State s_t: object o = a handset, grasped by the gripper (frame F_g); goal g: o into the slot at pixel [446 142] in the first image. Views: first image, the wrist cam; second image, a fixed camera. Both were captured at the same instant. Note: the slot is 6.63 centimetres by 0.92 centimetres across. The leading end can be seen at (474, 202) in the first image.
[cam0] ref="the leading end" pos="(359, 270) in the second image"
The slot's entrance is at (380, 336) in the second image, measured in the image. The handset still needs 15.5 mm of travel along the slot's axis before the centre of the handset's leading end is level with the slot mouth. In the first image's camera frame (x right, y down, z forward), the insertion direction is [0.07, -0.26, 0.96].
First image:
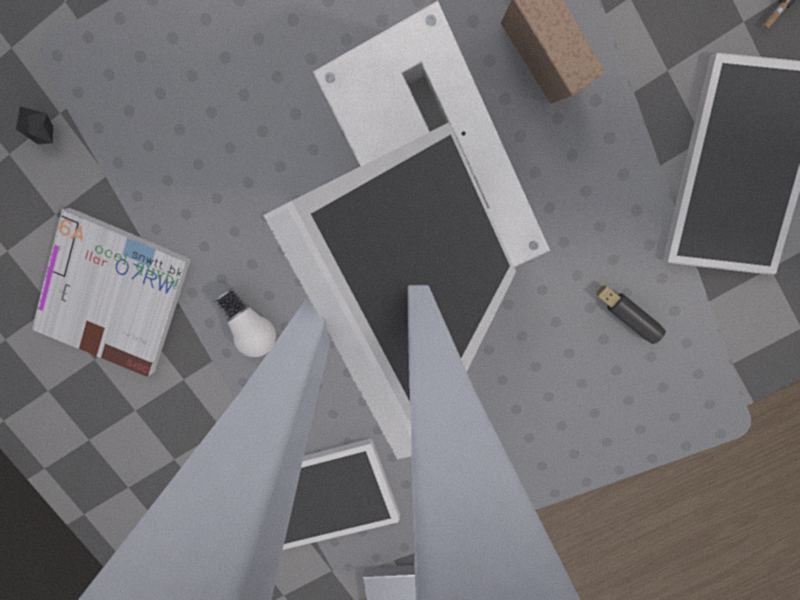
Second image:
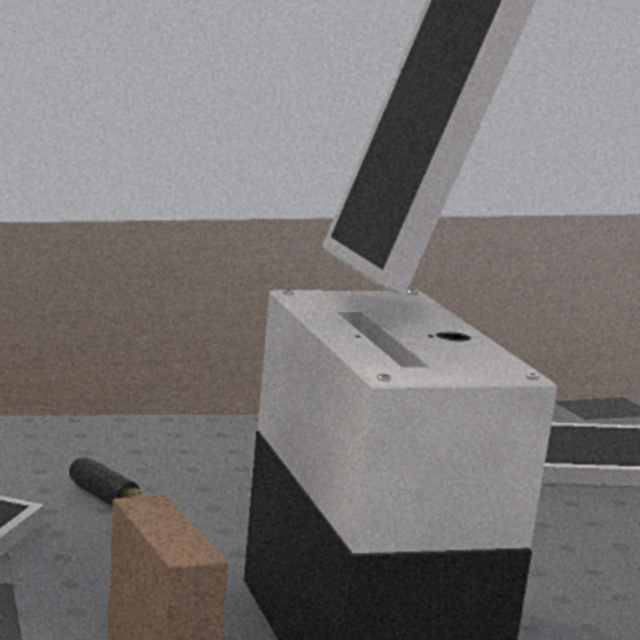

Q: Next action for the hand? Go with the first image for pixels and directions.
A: Swing the handset's rear end 16 degrees to the right and 10 degrees toward the top of the picture, pivoting on its leading end. Shift the handset 11.8 mm to the left and 23.6 mm toward the top of the picture. Then guide it straight in.

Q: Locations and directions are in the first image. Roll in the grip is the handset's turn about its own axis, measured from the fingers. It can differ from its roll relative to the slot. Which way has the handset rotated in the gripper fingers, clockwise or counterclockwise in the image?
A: Counterclockwise

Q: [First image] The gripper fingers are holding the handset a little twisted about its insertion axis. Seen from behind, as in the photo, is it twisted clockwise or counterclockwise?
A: Counterclockwise
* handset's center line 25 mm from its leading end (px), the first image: (458, 220)
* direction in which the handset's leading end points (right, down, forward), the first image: [0.35, -0.40, 0.85]
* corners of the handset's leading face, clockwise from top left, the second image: (324, 249), (340, 255), (399, 295), (382, 288)
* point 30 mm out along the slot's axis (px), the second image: (391, 245)
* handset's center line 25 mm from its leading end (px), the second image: (390, 200)
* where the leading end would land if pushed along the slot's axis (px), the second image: (355, 315)
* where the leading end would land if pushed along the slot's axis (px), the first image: (472, 199)

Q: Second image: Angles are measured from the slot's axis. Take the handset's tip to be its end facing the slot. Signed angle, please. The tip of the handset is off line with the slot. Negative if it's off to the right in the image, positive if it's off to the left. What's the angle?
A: 17°

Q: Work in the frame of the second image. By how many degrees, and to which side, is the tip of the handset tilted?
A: 17° to the left
